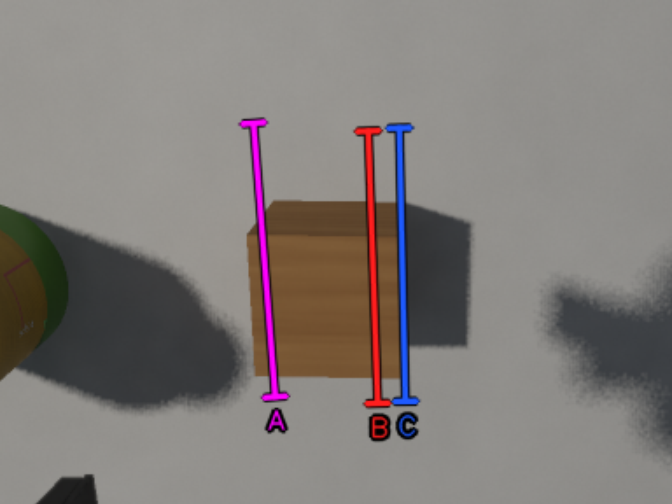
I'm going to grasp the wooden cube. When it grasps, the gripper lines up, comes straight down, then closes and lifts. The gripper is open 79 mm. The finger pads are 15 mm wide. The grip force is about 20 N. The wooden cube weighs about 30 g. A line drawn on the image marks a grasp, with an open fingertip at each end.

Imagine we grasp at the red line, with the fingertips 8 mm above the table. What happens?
It's held firmly, and lifts cleanly.
